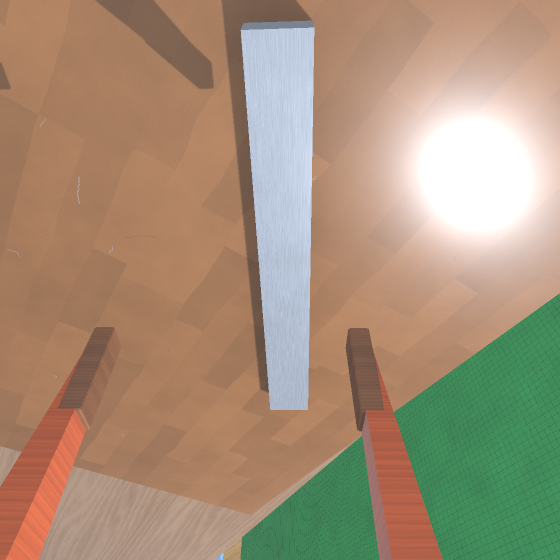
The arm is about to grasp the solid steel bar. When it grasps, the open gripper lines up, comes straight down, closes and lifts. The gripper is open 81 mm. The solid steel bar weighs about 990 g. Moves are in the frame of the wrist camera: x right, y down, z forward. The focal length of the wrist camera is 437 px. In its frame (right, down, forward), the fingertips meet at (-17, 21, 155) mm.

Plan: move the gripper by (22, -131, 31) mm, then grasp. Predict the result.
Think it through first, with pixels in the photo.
Open fingertips: (195, 21) and (386, 20)
Their height above the table: 4 mm
Way in: clear.
The fingers overlap it by 12 mm from their tips.
Width at the pads: 29 mm
Once gripped, the pads press on it head-on.
Weight: about 990 g
Center of mass: (285, 272), 133 mm horizontally from the middle of where it's gripped
That's more twist than the pads can resist.
Answer: It swings in the fingers, since they grip too far from its center of mass.

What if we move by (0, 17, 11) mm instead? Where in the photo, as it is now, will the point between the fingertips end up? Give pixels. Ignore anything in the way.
(235, 378)

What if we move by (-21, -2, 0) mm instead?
(172, 330)

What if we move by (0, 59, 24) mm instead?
(238, 474)

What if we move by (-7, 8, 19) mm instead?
(220, 351)

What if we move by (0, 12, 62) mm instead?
(245, 345)

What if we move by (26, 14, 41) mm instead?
(300, 356)

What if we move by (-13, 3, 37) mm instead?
(211, 333)
